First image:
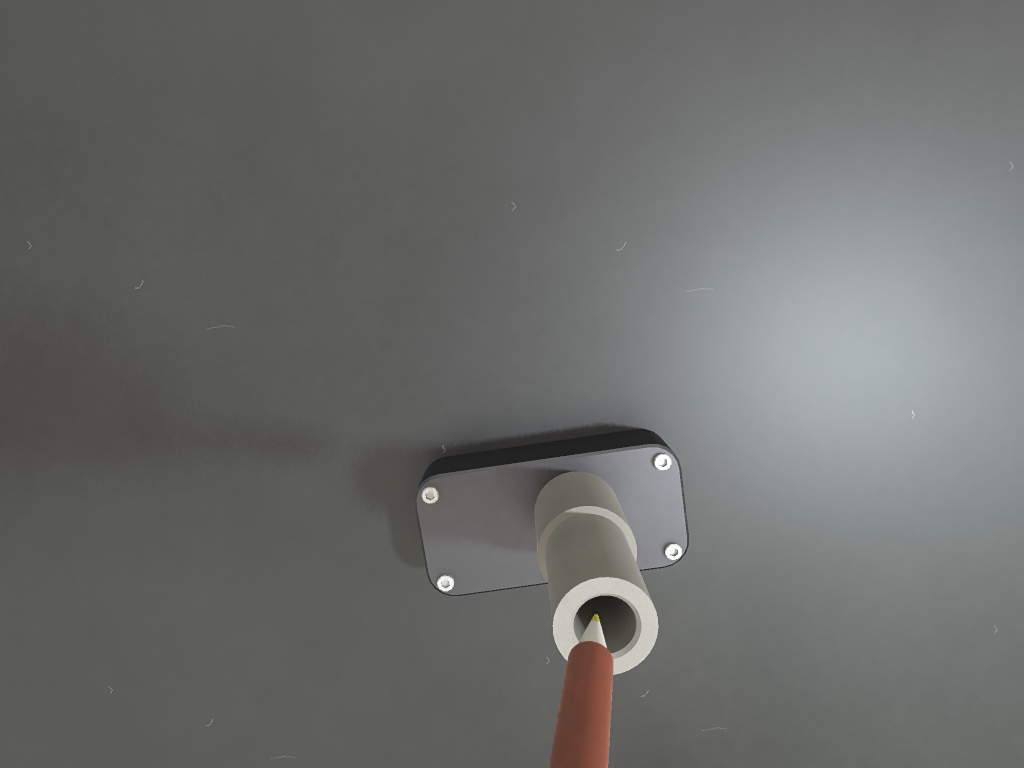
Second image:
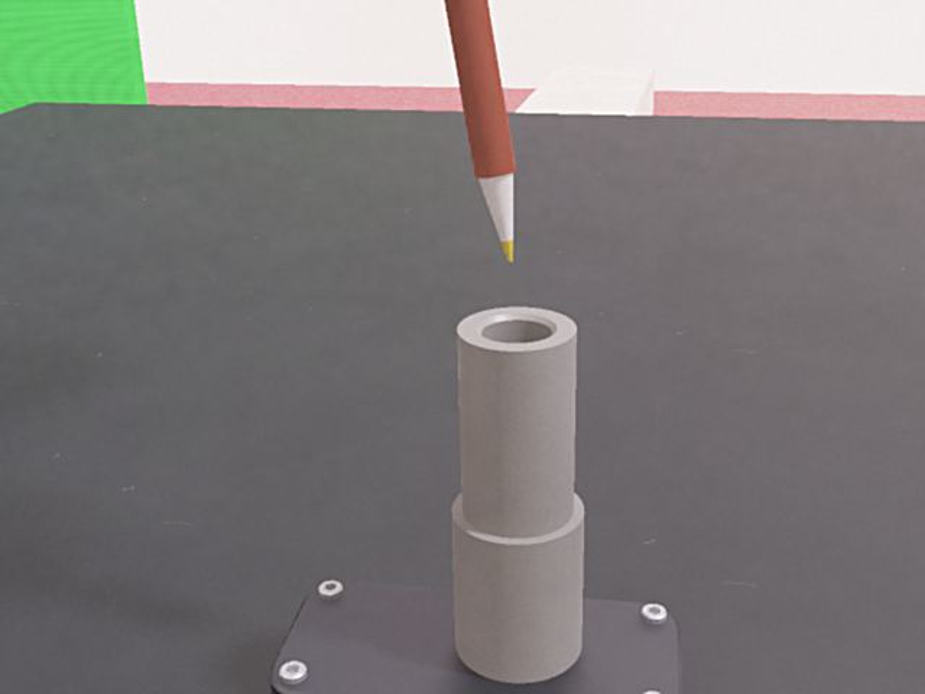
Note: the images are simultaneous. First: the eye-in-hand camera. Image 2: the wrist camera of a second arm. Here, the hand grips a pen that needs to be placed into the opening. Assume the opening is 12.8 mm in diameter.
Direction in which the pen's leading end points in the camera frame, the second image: [0.18, 0.93, 0.32]

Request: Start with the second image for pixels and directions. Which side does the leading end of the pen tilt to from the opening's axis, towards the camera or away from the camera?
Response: Towards

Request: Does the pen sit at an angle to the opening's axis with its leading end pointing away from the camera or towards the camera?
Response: Towards
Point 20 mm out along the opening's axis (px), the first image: (620, 685)
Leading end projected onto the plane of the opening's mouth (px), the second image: (510, 312)
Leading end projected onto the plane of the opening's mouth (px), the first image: (590, 591)
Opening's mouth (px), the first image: (605, 627)
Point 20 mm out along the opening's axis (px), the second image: (516, 219)

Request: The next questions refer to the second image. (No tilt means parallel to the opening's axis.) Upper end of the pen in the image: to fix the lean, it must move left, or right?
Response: right

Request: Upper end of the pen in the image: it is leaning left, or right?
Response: left

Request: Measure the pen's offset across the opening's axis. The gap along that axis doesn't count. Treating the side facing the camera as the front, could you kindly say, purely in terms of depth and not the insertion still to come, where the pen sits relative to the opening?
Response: Behind it

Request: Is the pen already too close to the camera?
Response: No
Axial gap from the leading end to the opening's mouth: 9.9 mm
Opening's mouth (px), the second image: (516, 328)
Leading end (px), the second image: (510, 261)
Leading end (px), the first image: (596, 615)
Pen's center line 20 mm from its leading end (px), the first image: (589, 675)
